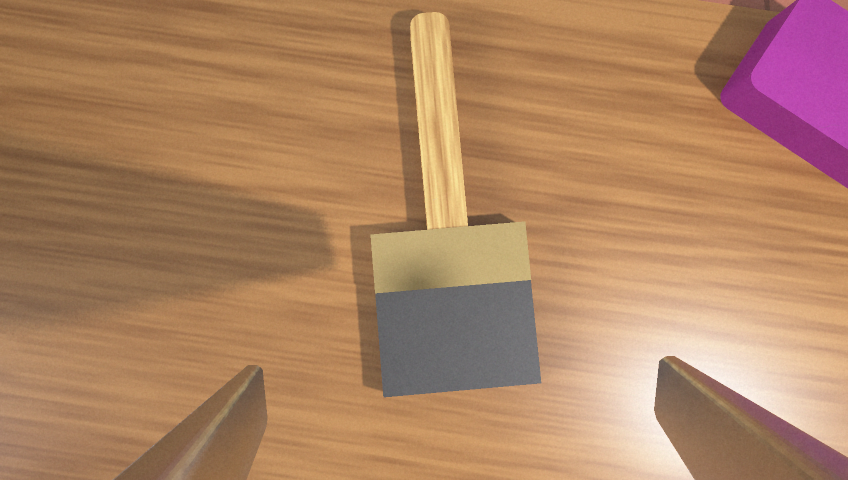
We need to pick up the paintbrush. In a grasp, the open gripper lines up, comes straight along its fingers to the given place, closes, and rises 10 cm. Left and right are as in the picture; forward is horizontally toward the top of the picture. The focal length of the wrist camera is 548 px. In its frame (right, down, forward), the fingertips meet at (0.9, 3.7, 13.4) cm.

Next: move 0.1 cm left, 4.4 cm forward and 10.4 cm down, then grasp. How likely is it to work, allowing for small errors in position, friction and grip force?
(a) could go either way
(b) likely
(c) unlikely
a
